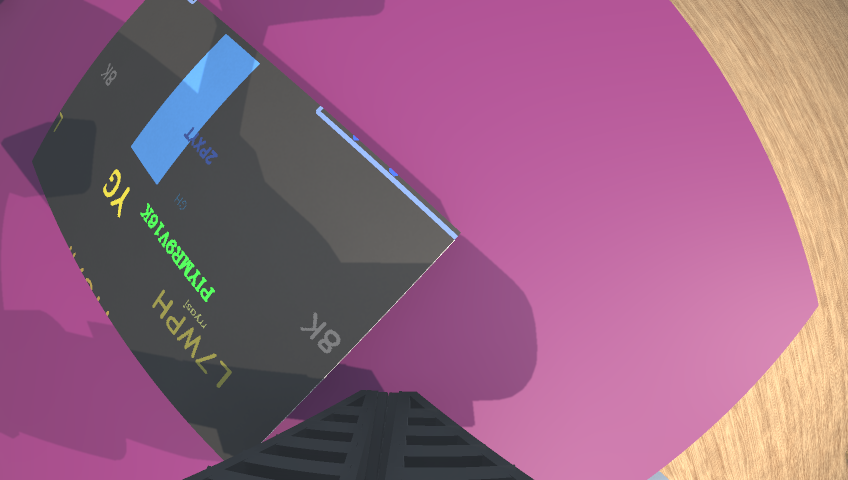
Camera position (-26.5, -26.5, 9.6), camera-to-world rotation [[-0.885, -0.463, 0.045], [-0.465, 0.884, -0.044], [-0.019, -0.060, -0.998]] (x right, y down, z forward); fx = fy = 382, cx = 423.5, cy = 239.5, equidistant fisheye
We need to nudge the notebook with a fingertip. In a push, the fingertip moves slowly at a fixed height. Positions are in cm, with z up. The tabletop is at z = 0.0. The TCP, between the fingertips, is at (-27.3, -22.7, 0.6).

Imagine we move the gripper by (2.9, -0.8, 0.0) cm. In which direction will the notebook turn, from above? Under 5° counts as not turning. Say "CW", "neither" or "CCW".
neither

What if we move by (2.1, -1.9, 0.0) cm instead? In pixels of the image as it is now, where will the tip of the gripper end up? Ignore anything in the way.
(348, 306)

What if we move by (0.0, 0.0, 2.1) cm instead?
(379, 449)

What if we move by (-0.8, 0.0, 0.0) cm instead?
(418, 424)

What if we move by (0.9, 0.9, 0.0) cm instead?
(342, 422)

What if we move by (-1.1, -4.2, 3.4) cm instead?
(558, 293)
